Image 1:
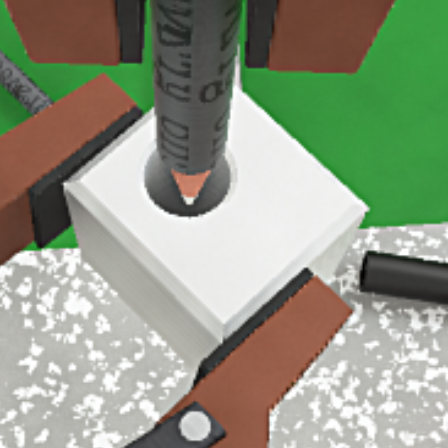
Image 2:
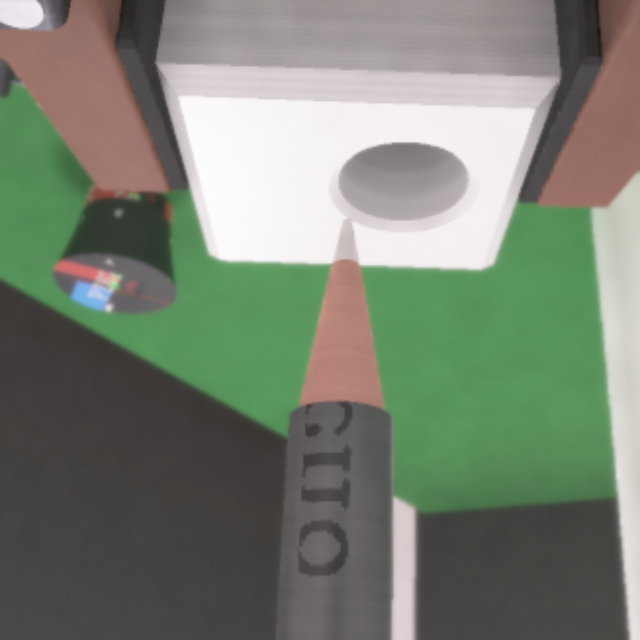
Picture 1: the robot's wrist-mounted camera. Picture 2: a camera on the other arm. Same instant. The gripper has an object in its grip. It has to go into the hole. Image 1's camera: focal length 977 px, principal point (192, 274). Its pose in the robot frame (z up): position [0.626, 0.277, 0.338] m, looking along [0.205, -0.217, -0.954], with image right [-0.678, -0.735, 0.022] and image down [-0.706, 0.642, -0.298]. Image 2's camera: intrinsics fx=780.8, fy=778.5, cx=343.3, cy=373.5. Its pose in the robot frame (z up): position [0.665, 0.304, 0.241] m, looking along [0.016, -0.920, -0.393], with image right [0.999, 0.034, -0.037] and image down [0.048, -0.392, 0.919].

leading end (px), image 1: (189, 202)
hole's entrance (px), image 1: (187, 174)
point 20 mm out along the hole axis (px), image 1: (190, 119)
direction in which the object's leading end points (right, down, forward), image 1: [-0.02, 0.30, 0.95]
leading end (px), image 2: (347, 221)
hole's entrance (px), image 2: (403, 191)
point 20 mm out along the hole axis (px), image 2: (401, 352)
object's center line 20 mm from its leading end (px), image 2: (341, 404)
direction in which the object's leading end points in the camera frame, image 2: [0.03, -0.92, 0.39]
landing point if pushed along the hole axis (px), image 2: (350, 156)
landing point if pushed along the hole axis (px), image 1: (188, 220)

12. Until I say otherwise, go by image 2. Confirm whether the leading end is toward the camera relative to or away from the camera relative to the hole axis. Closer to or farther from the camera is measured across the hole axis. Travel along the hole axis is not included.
toward

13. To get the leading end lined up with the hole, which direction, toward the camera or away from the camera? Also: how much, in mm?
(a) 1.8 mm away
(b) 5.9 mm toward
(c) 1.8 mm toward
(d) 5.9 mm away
d

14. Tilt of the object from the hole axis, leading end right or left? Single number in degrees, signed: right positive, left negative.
0
